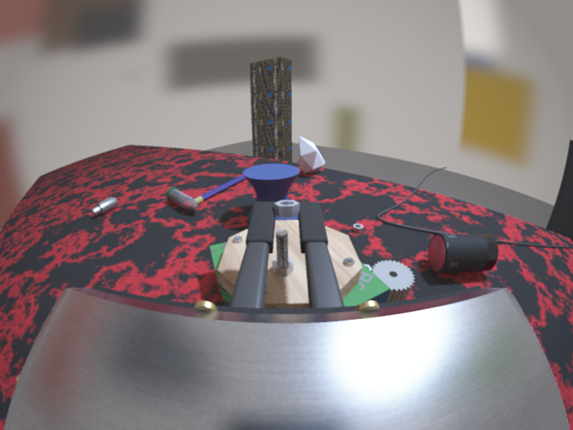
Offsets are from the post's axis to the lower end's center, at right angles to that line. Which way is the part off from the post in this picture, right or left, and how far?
Right, 3 mm

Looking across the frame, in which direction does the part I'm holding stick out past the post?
To the right.

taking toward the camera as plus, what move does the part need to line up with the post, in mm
-2 mm

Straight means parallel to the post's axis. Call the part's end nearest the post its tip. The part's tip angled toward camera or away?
toward
